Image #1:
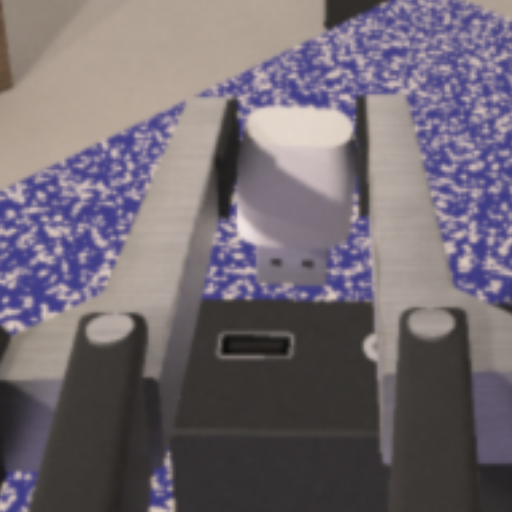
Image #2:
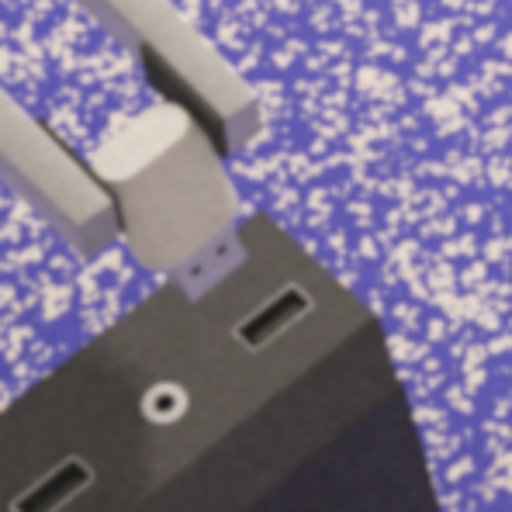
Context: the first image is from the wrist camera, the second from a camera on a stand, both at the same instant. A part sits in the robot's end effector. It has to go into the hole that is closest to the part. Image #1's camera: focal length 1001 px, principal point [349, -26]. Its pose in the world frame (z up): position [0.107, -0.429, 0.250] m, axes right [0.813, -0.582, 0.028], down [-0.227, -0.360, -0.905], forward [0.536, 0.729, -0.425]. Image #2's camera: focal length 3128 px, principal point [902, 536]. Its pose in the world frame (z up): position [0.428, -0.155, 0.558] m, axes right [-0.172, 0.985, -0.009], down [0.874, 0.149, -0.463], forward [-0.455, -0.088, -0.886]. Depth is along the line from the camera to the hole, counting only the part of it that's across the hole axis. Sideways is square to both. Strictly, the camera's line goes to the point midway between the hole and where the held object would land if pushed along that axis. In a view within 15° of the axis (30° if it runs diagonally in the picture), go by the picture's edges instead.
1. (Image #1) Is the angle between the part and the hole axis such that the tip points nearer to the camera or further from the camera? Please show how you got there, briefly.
If it were straight, the part would be seen about 48° from end-on
It's seen about 40° from end-on
Its tail end leans 48 - 40 = 8° nearer to the camera, so its tip points further from the camera
Answer: further

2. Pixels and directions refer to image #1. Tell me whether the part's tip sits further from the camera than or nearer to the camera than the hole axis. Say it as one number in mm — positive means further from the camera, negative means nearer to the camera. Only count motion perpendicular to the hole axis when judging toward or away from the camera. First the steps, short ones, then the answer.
Image #1: tip at [291, 275], hole at [255, 345]
Image #2: tip at [212, 273], hole at [273, 317]
Let g be the gap along the axis, d the offset away from image #1's camera, and s the offset to the right in image #1
s ≈ 6.4 mm
In image #1 it looks 11.1 mm out along the axis: 0.7 g + 0.71 d - 0.02 s = 11.1
In image #2 it looks 9.8 mm out along the axis: 0.55 g - 0.74 d - 0.38 s = 9.8
Solving: g = 18.7 mm, d = -2.6 mm
Answer: -2.6
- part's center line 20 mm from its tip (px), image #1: [295, 191]
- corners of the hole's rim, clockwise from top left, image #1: [222, 334], [291, 335], [289, 356], [219, 355]
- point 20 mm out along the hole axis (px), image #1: [254, 259]
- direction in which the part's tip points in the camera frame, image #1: [-0.07, 0.83, 0.55]
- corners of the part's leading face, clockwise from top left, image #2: [175, 290], [232, 243], [248, 257], [191, 304]
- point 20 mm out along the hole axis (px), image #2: [250, 252]
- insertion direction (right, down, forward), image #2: [0.01, 0.46, 0.89]
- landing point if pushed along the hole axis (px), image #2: [234, 333]
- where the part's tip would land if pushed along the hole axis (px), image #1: [291, 355]

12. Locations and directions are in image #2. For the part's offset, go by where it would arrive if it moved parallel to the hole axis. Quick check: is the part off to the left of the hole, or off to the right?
It's off to the left.

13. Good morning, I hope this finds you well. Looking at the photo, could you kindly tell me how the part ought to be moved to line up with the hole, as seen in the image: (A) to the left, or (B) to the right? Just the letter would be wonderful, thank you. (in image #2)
B

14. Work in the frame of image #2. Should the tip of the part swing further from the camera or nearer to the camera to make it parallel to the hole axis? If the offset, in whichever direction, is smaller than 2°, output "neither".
further
